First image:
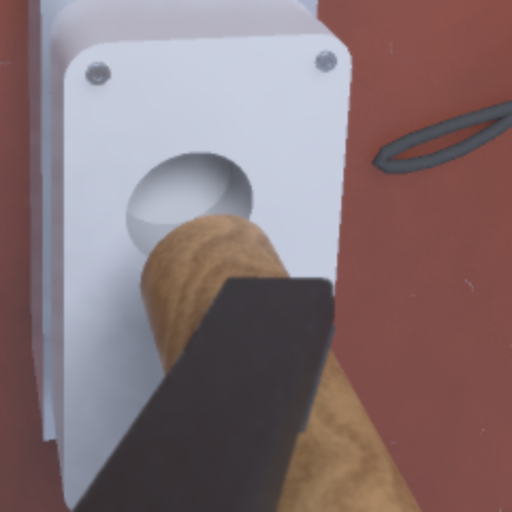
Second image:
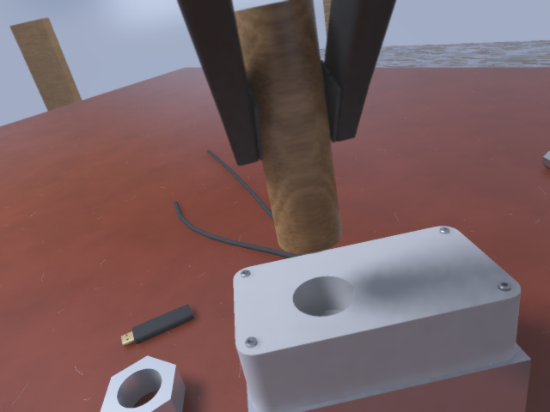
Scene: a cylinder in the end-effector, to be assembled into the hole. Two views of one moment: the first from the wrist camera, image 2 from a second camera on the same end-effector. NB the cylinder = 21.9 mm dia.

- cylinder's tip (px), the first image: (209, 274)
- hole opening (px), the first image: (191, 209)
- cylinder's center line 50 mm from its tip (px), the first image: (295, 477)
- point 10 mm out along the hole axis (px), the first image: (202, 233)
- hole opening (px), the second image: (323, 294)
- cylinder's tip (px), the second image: (309, 236)
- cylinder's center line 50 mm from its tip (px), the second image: (285, 88)
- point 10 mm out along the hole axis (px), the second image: (320, 273)
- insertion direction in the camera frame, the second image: [0.18, 0.89, 0.42]
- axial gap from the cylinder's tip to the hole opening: 27.3 mm
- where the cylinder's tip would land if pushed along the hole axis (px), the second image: (320, 299)
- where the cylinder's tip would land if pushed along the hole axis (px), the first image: (178, 201)
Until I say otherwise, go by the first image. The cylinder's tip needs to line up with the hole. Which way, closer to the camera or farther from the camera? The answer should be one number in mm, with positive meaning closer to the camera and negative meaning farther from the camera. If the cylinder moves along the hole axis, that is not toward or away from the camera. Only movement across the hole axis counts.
-2.6
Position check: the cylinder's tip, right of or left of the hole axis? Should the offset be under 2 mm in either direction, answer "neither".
neither
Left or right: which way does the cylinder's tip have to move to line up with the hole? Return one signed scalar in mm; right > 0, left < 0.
1.5
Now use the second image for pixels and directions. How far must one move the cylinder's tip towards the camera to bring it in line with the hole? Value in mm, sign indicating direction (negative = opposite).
-2.6
